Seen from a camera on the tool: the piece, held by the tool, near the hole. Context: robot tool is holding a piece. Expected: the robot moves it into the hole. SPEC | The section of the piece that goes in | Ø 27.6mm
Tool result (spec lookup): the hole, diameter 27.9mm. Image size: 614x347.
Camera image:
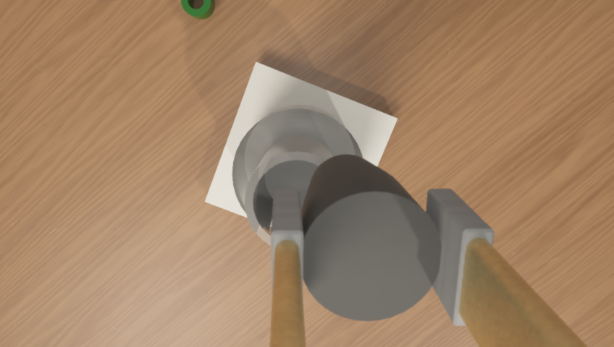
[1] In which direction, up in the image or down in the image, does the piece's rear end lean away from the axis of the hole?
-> down
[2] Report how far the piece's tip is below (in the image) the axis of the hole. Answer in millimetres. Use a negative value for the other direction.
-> -7.2
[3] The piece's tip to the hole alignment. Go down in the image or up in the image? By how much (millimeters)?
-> 7.2 mm down
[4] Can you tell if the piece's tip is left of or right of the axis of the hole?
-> right
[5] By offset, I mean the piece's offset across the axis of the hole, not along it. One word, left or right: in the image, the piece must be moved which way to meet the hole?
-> left
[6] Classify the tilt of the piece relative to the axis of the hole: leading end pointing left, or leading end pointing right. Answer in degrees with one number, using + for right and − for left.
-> -2
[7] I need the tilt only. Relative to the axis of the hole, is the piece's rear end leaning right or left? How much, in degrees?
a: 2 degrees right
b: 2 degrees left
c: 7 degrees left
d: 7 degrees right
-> a
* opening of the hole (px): (296, 202)
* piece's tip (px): (345, 188)
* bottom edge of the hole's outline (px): (296, 244)
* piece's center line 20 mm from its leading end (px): (354, 213)
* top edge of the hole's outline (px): (296, 160)
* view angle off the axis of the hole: 13 degrees
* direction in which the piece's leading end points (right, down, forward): [-0.04, -0.29, 0.96]
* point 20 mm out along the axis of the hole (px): (295, 219)
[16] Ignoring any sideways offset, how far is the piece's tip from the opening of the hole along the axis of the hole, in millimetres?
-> Hard to tell when looking along the axis: roughly 1 to 17 mm. A look from the side would settle it.
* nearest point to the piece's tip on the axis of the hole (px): (295, 212)
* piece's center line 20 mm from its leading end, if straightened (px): (351, 204)
